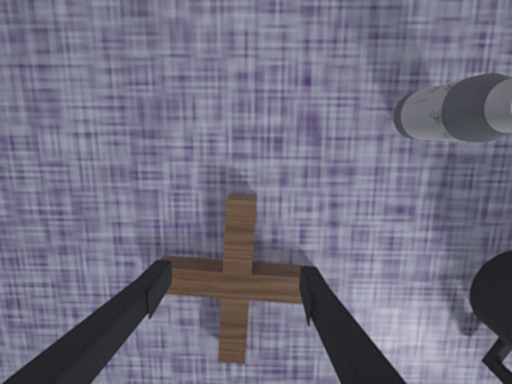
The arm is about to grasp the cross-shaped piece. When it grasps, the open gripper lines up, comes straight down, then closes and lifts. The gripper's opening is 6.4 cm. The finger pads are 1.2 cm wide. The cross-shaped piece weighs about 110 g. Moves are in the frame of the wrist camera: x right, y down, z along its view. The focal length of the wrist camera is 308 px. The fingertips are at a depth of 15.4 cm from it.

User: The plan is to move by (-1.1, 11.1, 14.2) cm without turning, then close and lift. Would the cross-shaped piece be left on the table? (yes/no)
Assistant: no

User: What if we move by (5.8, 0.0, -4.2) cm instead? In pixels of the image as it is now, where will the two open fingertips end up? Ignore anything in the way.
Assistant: (300, 301) and (476, 309)

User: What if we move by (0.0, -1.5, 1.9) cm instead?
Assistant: (181, 237) and (294, 241)

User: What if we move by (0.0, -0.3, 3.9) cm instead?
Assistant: (188, 251) and (290, 255)

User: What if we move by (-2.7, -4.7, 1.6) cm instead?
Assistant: (131, 179) and (247, 184)

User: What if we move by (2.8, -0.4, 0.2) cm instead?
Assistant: (228, 263) and (354, 269)

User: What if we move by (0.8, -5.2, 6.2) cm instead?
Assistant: (207, 174) and (298, 177)

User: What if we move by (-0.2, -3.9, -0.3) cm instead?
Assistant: (165, 193) and (295, 198)

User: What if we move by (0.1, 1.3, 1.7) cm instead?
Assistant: (181, 287) and (296, 292)
